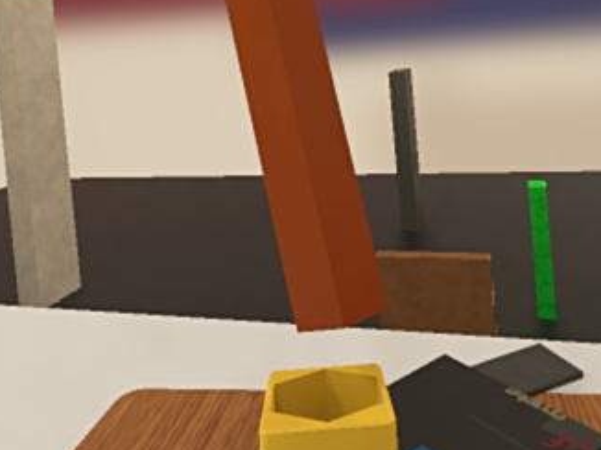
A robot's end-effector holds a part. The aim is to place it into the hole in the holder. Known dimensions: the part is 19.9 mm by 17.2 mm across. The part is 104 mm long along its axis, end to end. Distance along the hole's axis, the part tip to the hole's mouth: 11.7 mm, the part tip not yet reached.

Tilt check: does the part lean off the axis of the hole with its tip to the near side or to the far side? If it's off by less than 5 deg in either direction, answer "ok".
ok
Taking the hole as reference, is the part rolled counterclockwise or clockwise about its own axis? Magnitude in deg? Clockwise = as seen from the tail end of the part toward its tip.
0.2 deg counterclockwise
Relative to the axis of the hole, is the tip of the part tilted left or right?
Right
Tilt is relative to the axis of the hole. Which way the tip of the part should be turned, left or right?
It should be turned to the left.
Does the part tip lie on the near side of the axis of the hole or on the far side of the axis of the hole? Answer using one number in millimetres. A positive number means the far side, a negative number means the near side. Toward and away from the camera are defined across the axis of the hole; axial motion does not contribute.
6.0
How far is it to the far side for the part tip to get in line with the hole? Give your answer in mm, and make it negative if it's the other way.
-6.0
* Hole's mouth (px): [326, 393]
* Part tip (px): [341, 313]
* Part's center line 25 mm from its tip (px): [312, 183]
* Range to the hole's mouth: 12.7 cm
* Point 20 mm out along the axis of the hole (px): [320, 277]
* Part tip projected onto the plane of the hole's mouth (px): [345, 378]
